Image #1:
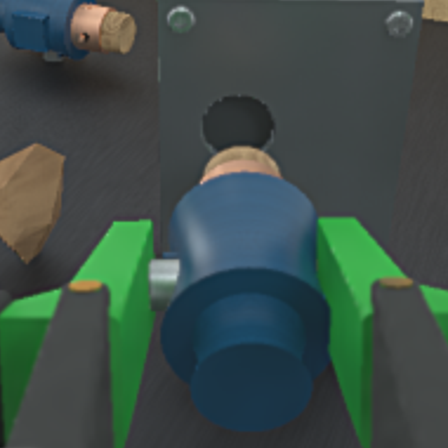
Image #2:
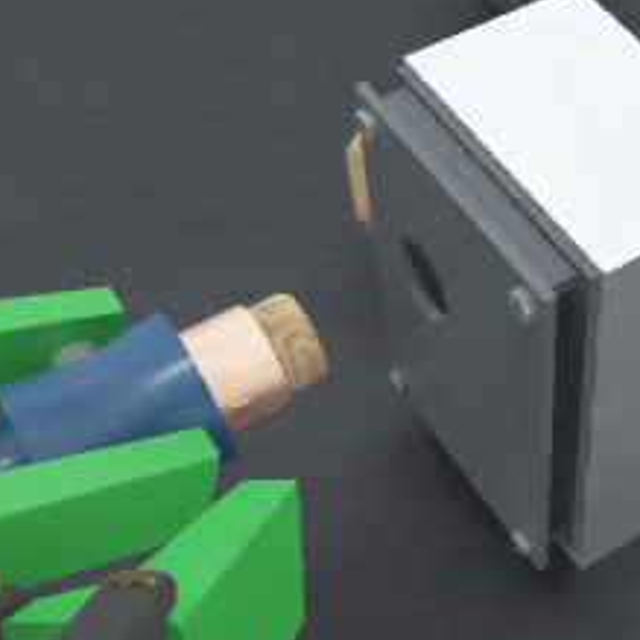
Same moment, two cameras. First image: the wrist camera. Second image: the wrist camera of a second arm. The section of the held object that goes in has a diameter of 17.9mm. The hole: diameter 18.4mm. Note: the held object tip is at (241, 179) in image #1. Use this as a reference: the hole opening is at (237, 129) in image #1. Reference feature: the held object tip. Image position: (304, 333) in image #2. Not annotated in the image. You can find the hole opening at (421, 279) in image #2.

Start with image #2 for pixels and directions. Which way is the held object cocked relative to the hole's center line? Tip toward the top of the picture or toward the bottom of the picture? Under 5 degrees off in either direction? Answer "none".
none
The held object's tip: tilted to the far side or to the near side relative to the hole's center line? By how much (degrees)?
0 degrees
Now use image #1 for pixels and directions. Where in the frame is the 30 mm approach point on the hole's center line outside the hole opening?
(240, 191)
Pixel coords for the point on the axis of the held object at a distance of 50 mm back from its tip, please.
(248, 322)
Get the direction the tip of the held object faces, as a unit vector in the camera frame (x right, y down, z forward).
[0.00, -0.53, 0.85]
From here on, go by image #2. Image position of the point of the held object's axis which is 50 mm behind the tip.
(57, 454)
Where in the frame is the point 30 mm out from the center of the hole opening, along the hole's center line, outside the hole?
(287, 344)
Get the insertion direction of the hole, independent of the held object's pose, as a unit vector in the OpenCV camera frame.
[0.83, -0.45, 0.32]
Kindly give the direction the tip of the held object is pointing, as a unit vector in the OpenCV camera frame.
[0.83, -0.46, 0.32]
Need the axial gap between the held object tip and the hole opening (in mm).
26.3 mm
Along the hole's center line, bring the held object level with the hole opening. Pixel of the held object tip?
(422, 276)
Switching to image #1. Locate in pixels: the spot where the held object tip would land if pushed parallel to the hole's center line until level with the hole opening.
(239, 125)
